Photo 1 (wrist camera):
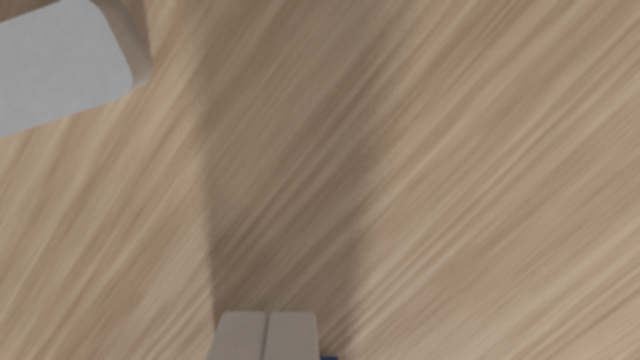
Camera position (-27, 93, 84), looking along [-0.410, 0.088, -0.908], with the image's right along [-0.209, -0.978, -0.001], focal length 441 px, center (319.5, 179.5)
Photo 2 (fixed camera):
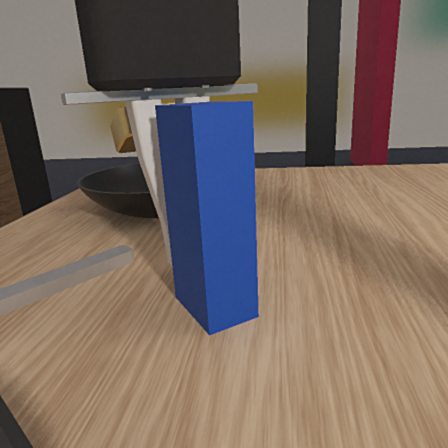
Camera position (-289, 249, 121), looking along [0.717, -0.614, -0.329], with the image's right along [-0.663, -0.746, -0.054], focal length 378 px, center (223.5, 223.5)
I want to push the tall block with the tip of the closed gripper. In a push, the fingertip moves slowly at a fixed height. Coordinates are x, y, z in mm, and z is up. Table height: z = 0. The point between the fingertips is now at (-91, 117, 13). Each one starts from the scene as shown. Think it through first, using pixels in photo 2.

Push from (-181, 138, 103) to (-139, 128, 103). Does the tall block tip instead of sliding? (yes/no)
Center of mass: (208, 214)
Path: (254, 136) to (206, 130)
The push is 103 mm up, and the edge of the base is 23 mm past the center of mass.
Tipping takes table friction over about 0.2, and most tables have more.
Answer: yes

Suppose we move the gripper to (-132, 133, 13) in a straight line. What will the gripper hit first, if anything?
Path of the gripper's tip: (183, 261) to (203, 289)
Height above the table: 13 mm to 13 mm
After 13 mm, a finger hits the tall block at (163, 104).
Answer: The tall block

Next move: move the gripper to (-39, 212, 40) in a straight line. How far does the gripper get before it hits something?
Path of the gripper's tip: (183, 261) to (2, 245)
Height above the table: 13 mm to 40 mm
Nothing is in the way.
Answer: All the way
